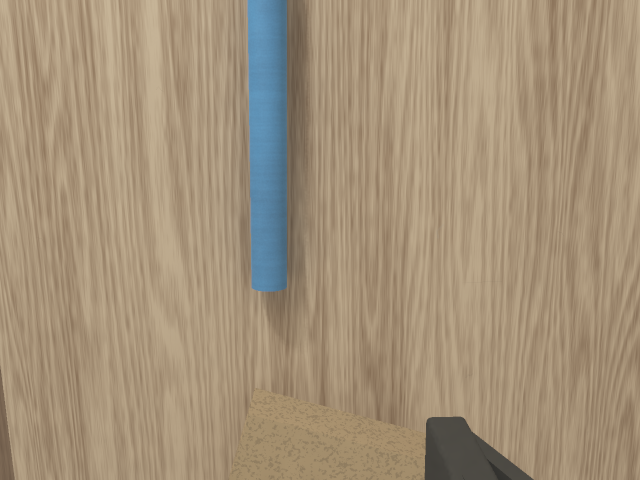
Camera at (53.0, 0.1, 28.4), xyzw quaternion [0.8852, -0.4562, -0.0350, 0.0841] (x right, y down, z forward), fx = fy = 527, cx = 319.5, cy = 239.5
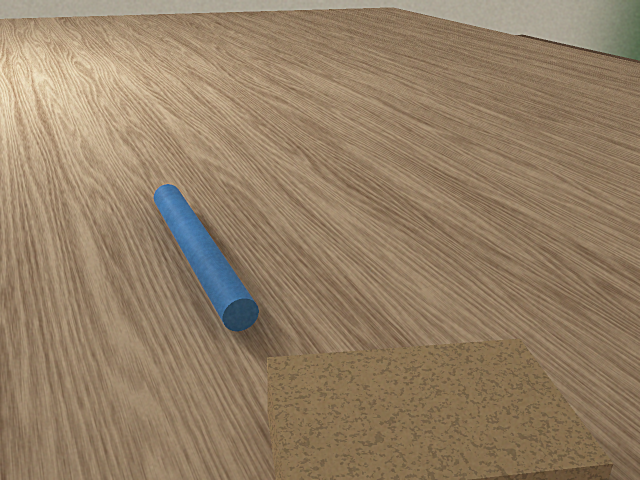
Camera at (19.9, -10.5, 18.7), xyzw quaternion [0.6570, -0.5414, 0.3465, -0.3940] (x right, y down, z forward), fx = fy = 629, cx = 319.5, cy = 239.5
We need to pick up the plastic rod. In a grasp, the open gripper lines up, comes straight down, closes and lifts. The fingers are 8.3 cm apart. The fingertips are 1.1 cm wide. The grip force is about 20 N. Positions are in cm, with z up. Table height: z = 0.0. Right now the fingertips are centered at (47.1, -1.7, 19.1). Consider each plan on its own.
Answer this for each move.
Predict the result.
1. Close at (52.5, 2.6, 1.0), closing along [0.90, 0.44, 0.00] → A finger hits the plastic rod on the way in.
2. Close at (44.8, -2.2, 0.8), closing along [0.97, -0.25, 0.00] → A finger catches its edge, and pushes it aside.
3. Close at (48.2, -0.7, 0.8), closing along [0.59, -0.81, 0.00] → It's held firmly, and lifts cleanly.
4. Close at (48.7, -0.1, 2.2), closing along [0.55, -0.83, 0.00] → The fingers miss it, and close on air.
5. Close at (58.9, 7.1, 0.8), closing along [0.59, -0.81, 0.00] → It's held firmly, and lifts cleanly.
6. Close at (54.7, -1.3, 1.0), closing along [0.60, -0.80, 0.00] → A finger hits the plastic rod on the way in.
